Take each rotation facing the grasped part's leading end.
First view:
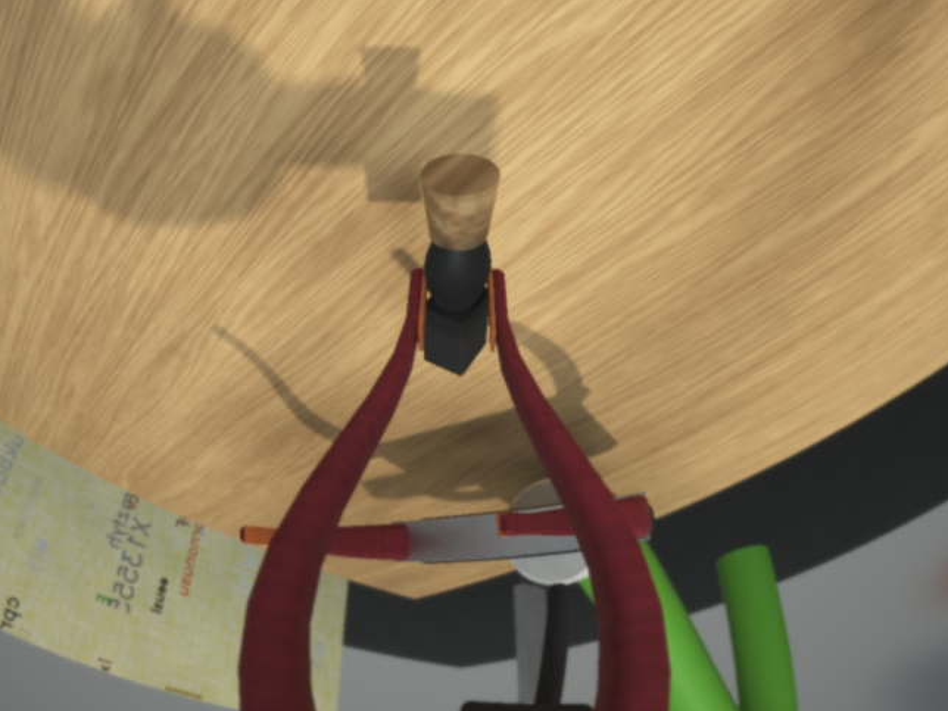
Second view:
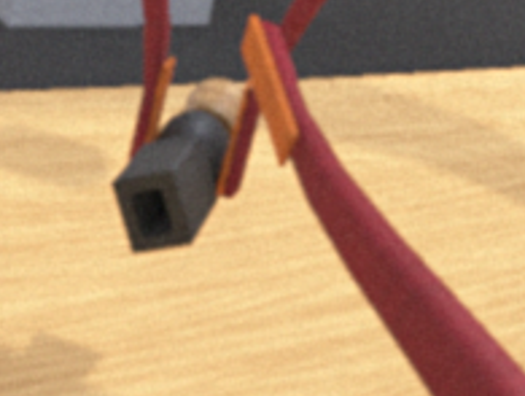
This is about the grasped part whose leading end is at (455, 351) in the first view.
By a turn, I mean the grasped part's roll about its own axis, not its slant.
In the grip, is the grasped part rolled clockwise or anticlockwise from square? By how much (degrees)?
Anticlockwise, 29 deg
